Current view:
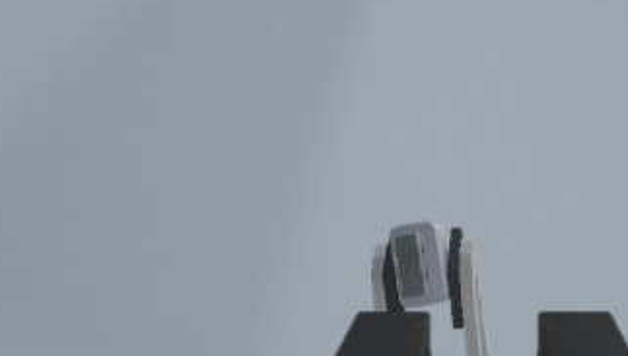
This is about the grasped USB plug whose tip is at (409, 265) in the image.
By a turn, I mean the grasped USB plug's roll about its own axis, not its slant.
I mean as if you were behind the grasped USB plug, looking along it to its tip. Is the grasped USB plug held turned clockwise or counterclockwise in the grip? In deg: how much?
Clockwise, 7°
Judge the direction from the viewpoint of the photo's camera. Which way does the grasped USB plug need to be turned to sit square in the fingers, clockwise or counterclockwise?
Clockwise
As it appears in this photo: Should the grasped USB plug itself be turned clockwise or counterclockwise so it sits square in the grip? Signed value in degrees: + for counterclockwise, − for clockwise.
-7
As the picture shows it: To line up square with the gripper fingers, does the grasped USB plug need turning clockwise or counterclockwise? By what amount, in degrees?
Clockwise, 7°
